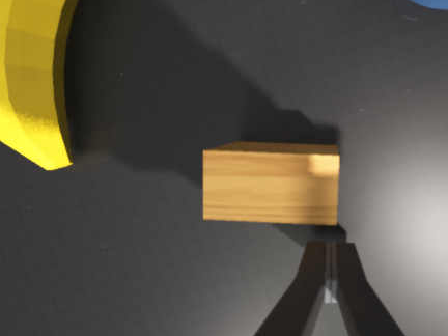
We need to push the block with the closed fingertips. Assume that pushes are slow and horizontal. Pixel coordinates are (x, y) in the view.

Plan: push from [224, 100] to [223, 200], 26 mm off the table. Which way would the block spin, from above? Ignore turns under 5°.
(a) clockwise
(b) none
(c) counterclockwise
c
